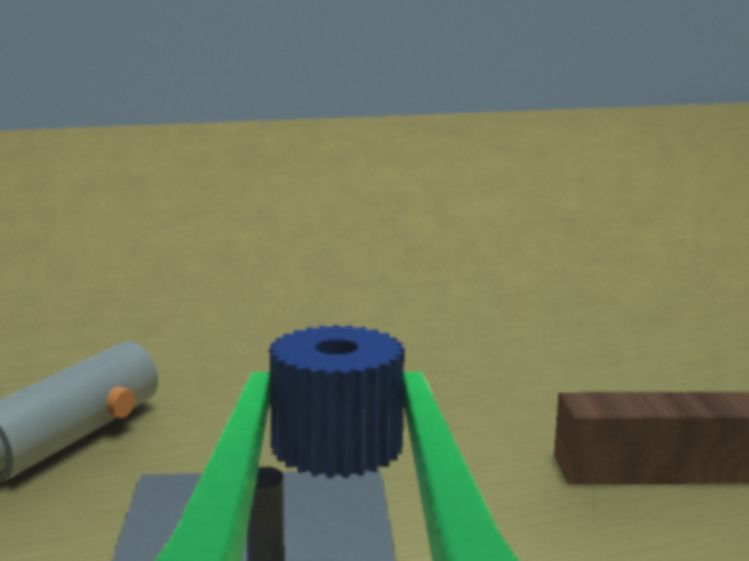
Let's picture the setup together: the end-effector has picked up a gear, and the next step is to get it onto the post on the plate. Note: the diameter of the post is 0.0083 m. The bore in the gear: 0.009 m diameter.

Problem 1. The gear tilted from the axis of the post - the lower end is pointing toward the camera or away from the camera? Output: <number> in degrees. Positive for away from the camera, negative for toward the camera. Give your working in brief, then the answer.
If it were straight, the gear would be seen about 59° from end-on
It's seen about 63° from end-on
Its top leans 63 - 59 = 4° away from the camera, so its lower end points toward the camera
Final answer: -4
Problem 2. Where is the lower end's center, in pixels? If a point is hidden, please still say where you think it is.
[336, 444]
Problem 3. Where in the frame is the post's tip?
[264, 477]
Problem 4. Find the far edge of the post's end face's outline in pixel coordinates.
[265, 466]
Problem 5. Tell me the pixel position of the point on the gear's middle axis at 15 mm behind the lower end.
[336, 377]
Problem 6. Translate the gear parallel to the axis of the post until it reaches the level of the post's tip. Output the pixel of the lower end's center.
[336, 476]
